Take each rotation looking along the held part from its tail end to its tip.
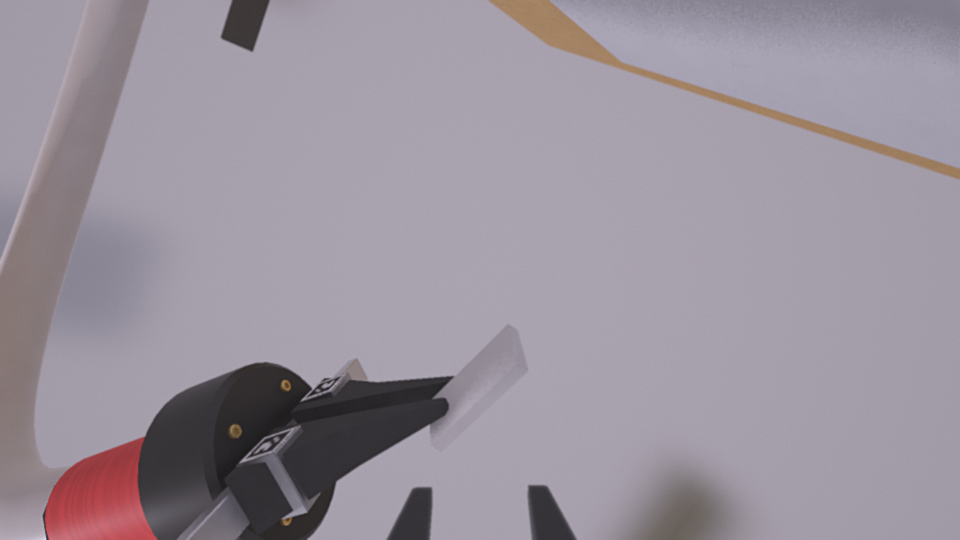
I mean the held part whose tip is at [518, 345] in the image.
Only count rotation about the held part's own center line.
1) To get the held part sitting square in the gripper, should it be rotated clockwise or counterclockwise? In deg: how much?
Counterclockwise, 20°
